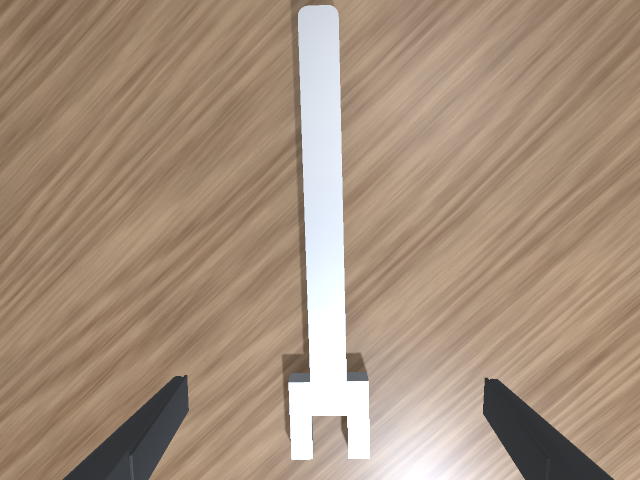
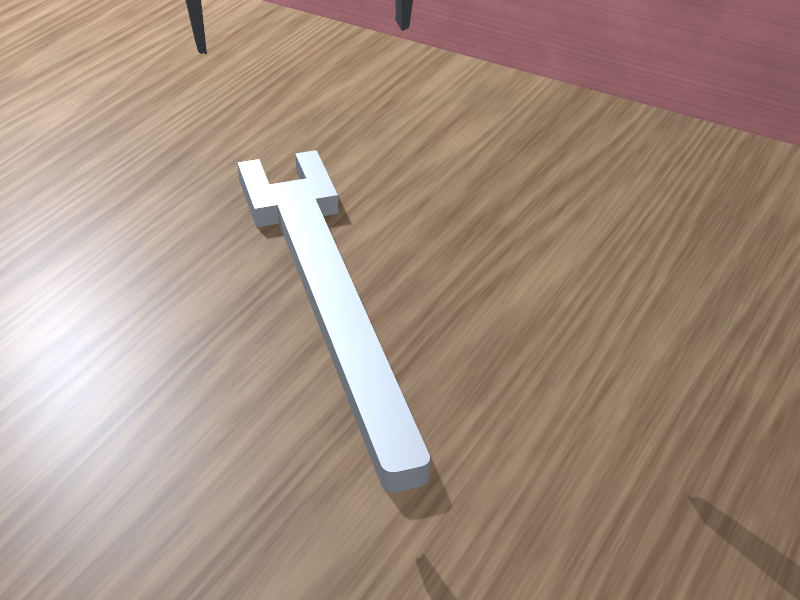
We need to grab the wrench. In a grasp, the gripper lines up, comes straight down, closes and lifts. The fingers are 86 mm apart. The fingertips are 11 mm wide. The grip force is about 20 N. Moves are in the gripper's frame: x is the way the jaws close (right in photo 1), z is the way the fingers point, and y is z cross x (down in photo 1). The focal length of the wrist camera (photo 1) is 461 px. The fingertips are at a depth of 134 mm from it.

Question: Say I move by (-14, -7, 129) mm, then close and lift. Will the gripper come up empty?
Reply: No.

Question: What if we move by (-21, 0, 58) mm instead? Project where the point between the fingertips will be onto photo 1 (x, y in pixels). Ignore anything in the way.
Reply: (281, 326)

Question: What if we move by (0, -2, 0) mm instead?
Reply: (335, 388)

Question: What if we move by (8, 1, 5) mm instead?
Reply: (360, 389)
